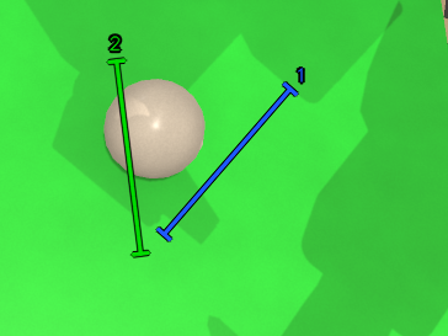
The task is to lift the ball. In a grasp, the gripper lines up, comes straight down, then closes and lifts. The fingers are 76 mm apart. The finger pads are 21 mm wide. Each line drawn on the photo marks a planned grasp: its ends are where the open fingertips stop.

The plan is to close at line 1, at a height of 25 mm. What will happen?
The fingers miss it, and close on air.
